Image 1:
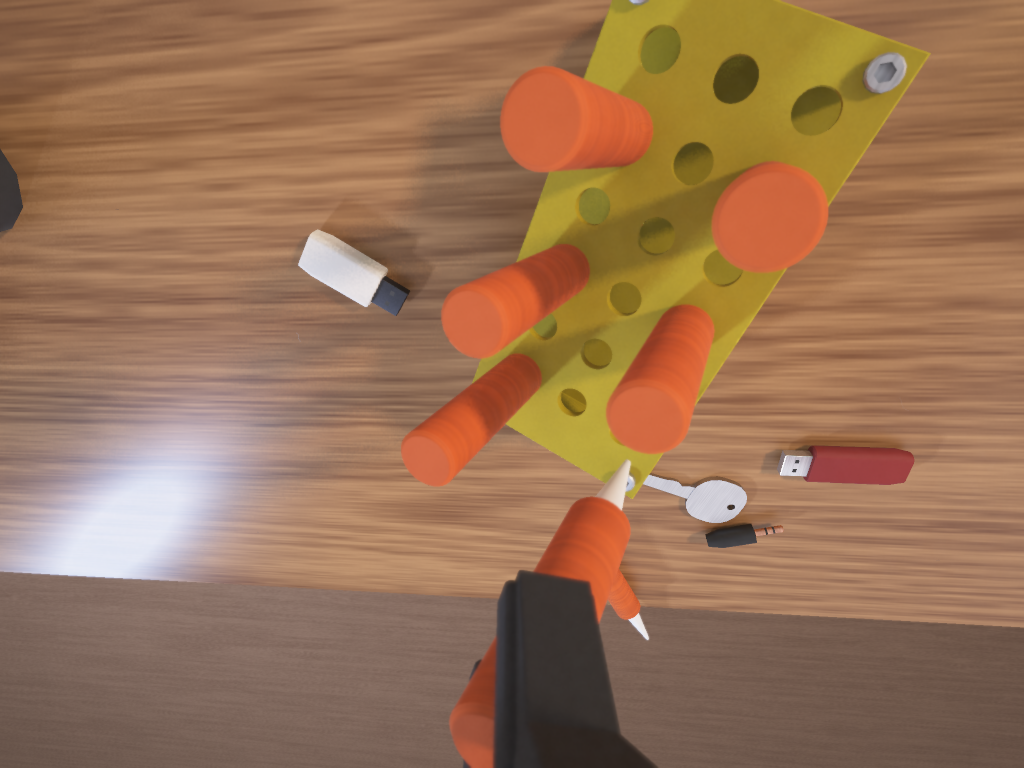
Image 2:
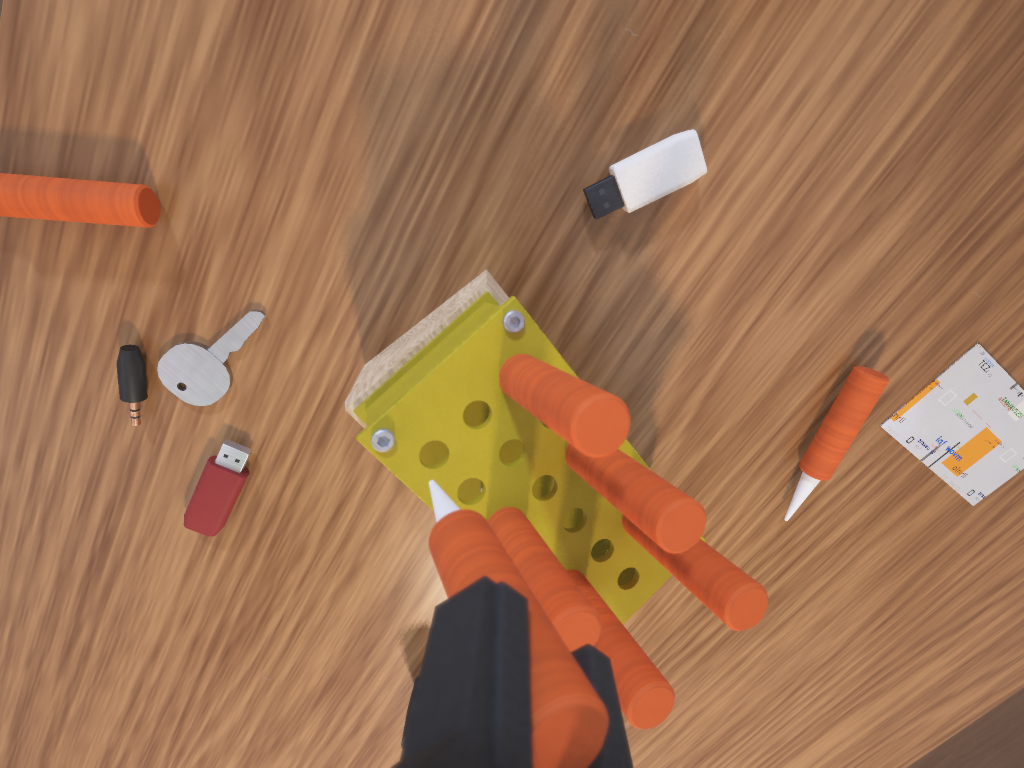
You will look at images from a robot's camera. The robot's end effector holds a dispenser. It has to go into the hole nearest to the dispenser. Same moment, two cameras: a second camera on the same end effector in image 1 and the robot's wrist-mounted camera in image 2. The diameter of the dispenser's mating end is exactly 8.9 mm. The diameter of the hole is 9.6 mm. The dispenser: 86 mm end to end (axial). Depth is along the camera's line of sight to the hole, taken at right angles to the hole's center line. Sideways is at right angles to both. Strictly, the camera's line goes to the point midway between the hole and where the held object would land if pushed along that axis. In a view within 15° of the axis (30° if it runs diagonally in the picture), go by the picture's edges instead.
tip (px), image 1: x=627, y=462
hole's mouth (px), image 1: x=624, y=432
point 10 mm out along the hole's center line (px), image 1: x=616, y=447
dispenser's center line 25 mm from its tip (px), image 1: x=605, y=510
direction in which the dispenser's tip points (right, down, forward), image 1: [0.41, -0.33, 0.85]
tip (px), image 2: x=431, y=483
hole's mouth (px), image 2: x=434, y=454
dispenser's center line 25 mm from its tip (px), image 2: x=453, y=525
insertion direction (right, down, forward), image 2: [-0.31, -0.22, 0.93]
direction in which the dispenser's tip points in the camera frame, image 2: [-0.35, -0.24, 0.91]
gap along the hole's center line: 14.3 mm
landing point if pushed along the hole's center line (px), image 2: x=424, y=465
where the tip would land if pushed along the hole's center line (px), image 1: x=637, y=438
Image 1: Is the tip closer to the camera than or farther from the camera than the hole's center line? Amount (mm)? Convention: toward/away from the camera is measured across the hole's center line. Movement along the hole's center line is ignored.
0.1 mm farther
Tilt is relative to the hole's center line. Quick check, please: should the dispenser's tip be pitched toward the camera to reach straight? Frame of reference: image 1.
Yes
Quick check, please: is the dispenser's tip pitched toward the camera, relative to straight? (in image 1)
No
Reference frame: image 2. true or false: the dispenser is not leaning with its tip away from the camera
true
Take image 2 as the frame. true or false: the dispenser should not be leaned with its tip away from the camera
false
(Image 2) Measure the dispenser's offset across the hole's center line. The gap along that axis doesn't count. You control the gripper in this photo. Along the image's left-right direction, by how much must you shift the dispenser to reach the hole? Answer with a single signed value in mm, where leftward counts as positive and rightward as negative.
-4.1 mm
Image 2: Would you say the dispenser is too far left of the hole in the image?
Yes
